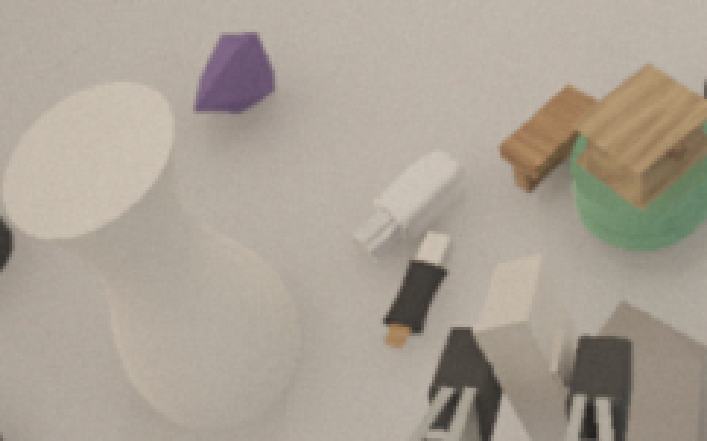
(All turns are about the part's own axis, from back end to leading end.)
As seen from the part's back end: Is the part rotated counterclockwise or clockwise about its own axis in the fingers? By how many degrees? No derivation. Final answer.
Counterclockwise, 18°
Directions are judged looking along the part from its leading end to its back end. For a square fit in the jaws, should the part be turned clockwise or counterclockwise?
Counterclockwise
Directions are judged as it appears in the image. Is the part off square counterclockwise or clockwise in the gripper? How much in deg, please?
Counterclockwise, 18°
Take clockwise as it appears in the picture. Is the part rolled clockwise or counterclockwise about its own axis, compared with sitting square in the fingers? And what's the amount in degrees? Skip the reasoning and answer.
Counterclockwise, 18°
